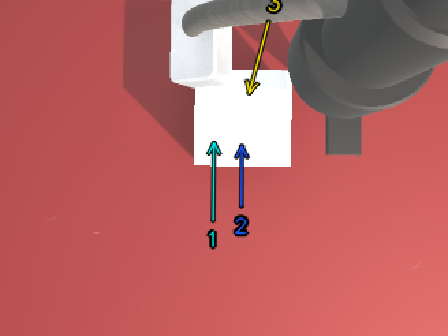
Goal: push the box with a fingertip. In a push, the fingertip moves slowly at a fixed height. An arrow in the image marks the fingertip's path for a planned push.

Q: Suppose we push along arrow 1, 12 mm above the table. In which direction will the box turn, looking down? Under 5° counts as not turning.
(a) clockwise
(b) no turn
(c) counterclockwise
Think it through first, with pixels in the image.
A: The push goes from (213, 220) to (214, 142).
In the image, it goes mostly up.
The center of mass is at (241, 120).
The push's line passes left of the center of mass.
Pushing up, left of the center of mass, turns it clockwise.
Answer: a
